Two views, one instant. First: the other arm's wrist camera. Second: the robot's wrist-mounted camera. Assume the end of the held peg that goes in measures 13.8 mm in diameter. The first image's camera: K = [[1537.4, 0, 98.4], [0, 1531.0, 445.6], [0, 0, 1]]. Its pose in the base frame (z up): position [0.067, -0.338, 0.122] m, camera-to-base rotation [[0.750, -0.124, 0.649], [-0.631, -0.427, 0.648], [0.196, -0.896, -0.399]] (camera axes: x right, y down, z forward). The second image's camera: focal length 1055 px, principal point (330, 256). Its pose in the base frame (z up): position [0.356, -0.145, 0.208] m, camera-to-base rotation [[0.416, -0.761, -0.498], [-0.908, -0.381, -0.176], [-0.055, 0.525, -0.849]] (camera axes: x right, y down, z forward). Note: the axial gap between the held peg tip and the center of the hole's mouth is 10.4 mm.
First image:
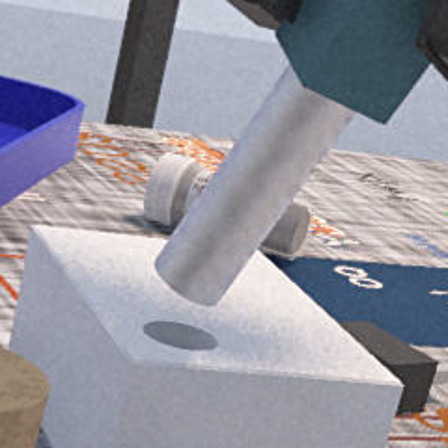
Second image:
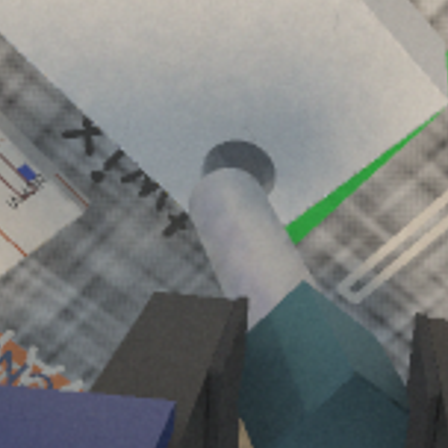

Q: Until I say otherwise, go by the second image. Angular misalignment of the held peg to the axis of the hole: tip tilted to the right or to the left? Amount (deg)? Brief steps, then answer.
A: Tip at (225, 202)
50 mm back along its center line: (310, 371)
If it were straight, that would be at (176, 373)
The difference has a component of 129.4 px to the right
At about 7.07 px/mm, that's 129.4 / 7.07 = 18.3 mm
Its rear end leans asin(18.3 / 50) = 21° that way, so its tip points to the left
Final answer: left, 21°
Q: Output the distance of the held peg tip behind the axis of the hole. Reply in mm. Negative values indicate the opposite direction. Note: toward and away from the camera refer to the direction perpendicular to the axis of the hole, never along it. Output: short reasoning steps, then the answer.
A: The second image: tip at (225, 202), hole at (238, 174)
The first image: tip at (187, 280), hole at (180, 335)
Let g be the gap along the axis, d the offset away from the second image's camera, and s the offset to the right in the second image
s ≈ -0.9 mm
In the second image it looks 5.5 mm out along the axis: 0.48 g + 0.88 d = 5.5
In the first image it looks 9.9 mm out along the axis: 0.95 g - 0.26 d - 0.18 s = 9.9
Solving: g = 10.4 mm, d = 0.6 mm
Final answer: 0.6
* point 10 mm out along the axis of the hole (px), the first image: (192, 284)
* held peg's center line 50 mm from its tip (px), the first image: (350, 49)
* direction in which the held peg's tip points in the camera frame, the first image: [-0.50, 0.70, 0.52]
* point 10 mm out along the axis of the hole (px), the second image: (231, 199)
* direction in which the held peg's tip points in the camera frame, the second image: [-0.32, -0.53, 0.79]
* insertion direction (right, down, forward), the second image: [0.06, -0.52, 0.85]
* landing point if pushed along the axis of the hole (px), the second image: (233, 175)
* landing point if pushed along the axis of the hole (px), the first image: (174, 334)
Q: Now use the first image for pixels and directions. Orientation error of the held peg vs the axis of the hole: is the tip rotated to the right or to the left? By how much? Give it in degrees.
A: left, 20°
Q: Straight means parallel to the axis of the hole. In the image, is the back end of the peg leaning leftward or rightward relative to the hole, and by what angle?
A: Rightward, 20°
